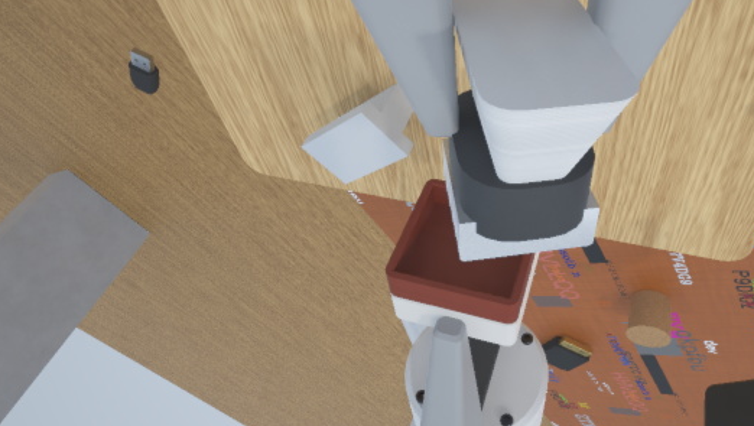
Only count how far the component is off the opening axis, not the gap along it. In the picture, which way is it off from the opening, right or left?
right

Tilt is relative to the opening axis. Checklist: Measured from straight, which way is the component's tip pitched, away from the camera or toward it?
The tip is pitched 7° toward the camera.

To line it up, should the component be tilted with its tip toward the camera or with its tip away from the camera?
Tilt it 7° with its tip away from the camera.

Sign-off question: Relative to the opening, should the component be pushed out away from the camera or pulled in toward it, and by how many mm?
Out away from the camera, 12.9 mm

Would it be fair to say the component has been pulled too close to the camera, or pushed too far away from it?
pulled

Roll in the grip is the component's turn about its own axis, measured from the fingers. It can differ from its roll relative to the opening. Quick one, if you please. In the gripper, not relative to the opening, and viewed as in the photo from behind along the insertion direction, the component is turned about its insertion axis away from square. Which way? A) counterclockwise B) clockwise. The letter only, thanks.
A

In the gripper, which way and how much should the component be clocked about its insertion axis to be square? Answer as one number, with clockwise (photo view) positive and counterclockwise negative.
9°

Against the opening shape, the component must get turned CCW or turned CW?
CW
